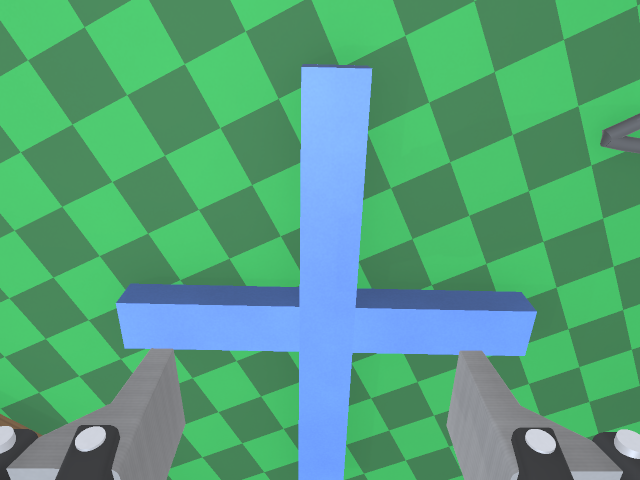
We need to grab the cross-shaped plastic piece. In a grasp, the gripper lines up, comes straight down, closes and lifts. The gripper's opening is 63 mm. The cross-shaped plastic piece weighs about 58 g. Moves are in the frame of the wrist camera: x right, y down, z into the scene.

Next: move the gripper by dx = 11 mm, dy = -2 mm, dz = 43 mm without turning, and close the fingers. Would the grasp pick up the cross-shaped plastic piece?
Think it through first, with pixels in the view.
Open fingertips: (254, 336) and (445, 338)
Their height above the table: 16 mm
Way in: clear.
Between the pads: nothing. They close 3 mm short of it.
Answer: No

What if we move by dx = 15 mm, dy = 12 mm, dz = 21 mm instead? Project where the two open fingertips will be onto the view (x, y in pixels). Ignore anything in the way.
(259, 408) and (486, 409)

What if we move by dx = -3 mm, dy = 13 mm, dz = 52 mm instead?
(218, 375) and (399, 376)

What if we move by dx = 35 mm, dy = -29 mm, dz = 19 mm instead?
(328, 259) and (558, 261)
